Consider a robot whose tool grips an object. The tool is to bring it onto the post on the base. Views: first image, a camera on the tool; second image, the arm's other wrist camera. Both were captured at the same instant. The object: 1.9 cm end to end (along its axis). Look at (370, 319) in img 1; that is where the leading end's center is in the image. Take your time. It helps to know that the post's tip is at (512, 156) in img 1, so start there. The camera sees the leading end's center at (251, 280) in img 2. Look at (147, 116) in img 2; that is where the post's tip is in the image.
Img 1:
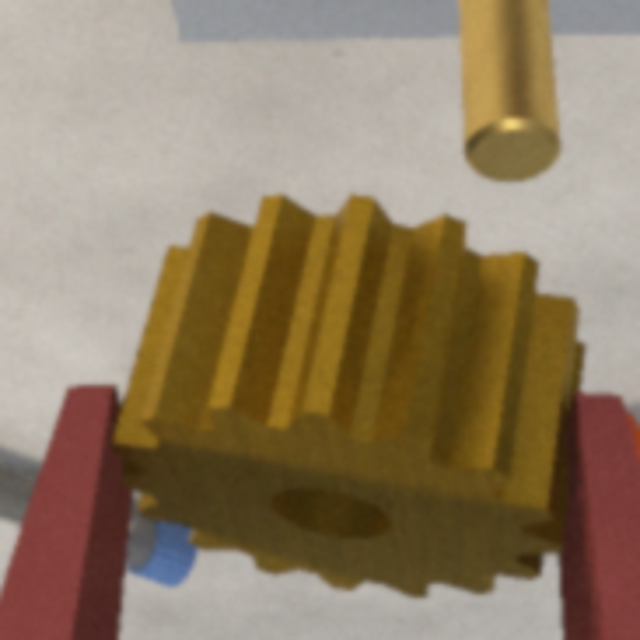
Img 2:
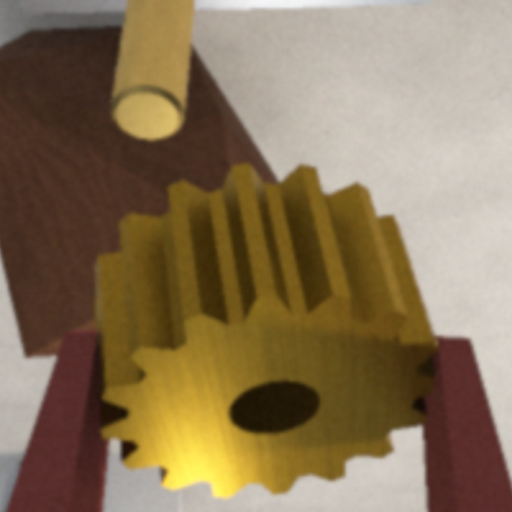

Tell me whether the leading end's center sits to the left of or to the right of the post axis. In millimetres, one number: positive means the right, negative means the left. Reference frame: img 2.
15.0
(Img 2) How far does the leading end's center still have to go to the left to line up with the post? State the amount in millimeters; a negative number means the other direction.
15.0
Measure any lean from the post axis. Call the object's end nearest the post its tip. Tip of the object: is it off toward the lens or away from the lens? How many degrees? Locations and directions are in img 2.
Away from the lens, 5°
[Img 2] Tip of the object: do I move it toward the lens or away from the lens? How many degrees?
Toward the lens, 5°
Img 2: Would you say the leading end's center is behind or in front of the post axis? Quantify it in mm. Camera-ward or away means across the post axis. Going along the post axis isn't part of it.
Behind, 3.4 mm
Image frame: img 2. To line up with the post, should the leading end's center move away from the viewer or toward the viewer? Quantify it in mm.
Toward, 3.4 mm
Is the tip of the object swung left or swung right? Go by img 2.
It's swung left.
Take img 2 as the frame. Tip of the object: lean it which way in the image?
Right
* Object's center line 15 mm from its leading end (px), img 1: (340, 468)
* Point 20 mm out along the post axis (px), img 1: (522, 318)
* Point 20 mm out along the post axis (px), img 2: (133, 230)
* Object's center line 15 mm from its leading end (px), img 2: (268, 377)
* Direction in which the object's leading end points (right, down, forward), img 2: [-0.14, -0.76, 0.64]
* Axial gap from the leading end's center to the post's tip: 23.7 mm
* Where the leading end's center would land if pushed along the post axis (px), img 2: (255, 144)
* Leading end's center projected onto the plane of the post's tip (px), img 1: (372, 122)
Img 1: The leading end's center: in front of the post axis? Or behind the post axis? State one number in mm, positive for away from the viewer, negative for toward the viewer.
-6.1
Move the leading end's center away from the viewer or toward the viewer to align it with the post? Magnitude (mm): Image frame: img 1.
Away, 6.1 mm
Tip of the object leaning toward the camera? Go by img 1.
Yes
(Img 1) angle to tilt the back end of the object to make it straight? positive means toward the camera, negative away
+3°
